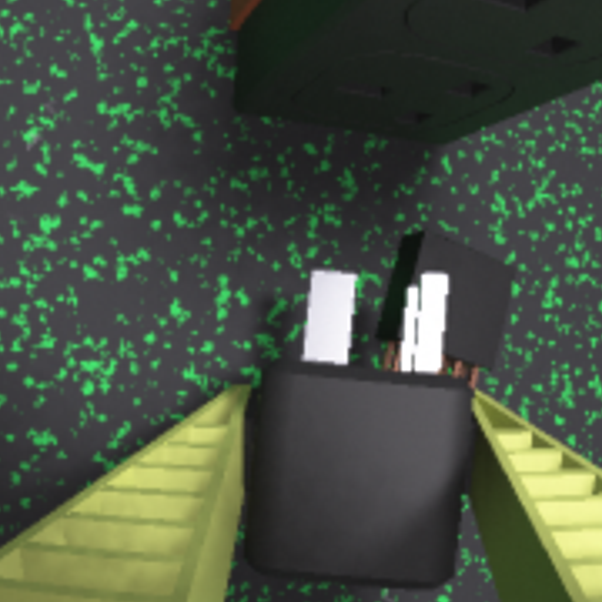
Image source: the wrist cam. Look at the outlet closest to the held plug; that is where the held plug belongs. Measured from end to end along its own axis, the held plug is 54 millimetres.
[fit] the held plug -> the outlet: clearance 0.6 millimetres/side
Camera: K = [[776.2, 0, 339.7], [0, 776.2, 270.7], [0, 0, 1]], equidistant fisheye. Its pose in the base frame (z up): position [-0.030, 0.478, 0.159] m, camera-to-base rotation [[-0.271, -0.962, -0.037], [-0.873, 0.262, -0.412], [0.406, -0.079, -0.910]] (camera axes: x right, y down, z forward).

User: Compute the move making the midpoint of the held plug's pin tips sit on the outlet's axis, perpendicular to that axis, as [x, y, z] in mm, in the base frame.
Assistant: [-1.5, -4.3, -0.2]
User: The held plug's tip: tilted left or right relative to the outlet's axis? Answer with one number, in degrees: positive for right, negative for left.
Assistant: 4
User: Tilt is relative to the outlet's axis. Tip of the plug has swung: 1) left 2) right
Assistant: 2
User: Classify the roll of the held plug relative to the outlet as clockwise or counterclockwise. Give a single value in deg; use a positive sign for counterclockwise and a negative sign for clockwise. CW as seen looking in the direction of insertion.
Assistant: 23
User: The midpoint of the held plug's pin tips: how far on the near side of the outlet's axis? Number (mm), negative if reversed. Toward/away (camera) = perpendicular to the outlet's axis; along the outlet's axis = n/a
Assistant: 2.3
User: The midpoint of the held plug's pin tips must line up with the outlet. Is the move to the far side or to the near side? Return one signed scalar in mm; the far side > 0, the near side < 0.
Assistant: 2.3
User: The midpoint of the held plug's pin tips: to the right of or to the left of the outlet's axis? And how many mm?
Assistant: 4.0 mm left
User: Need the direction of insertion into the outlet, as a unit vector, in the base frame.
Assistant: [0.94, -0.33, 0.00]
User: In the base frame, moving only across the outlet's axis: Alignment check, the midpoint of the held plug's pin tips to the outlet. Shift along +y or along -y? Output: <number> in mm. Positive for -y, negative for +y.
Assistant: 4.3
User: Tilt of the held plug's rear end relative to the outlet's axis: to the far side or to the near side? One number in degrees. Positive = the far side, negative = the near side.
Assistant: -2
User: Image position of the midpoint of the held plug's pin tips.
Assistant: x=374, y=275
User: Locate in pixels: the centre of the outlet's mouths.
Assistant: x=399, y=96
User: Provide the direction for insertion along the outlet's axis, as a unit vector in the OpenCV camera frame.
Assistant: [0.04, -0.99, 0.10]
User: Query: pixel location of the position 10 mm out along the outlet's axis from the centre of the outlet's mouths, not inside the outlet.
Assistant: x=398, y=144
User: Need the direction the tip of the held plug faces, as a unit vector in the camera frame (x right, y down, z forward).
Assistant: [0.10, -0.99, 0.12]
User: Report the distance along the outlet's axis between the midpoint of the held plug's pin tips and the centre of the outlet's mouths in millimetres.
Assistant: 35.9 mm
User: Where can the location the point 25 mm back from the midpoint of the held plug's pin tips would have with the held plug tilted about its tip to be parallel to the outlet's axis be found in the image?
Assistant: x=369, y=409
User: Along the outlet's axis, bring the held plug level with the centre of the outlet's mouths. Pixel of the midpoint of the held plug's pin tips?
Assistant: x=379, y=92
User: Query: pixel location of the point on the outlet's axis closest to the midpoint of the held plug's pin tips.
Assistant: x=395, y=277
